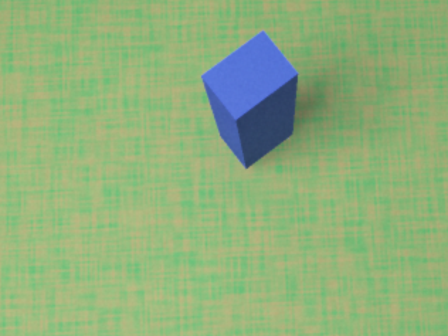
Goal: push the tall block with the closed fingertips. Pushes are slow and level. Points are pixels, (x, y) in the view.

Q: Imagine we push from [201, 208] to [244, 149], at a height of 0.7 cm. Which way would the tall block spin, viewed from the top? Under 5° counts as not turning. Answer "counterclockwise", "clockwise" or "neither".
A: neither
